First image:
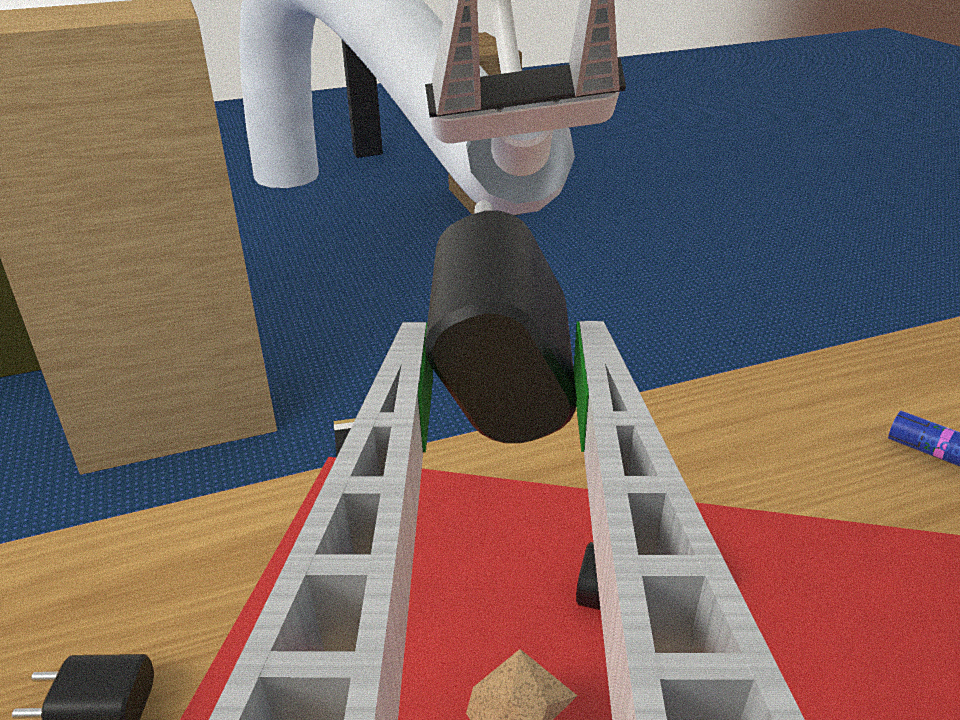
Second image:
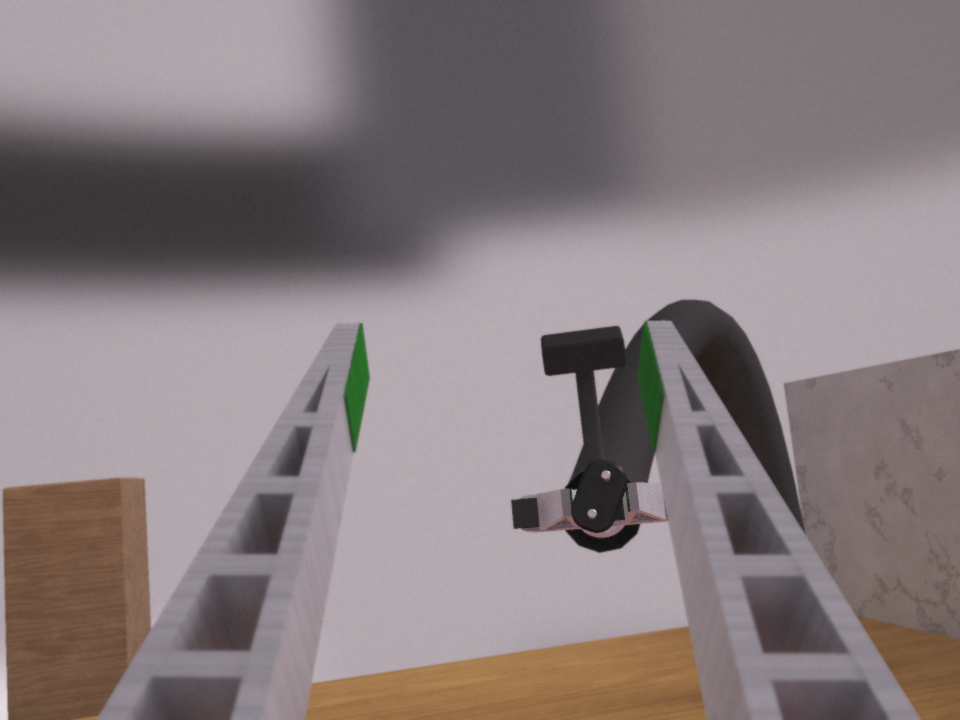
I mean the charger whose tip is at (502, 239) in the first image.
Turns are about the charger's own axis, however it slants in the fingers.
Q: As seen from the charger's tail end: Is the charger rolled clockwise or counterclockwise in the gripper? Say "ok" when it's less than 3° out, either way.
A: counterclockwise
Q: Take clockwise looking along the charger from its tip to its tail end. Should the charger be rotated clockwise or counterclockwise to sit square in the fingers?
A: counterclockwise
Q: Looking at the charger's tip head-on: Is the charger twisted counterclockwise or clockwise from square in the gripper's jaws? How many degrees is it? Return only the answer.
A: 26.0° clockwise
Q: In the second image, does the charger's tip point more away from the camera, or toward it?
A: toward
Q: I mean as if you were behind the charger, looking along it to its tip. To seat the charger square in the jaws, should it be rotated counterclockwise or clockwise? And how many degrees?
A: 26.0° clockwise
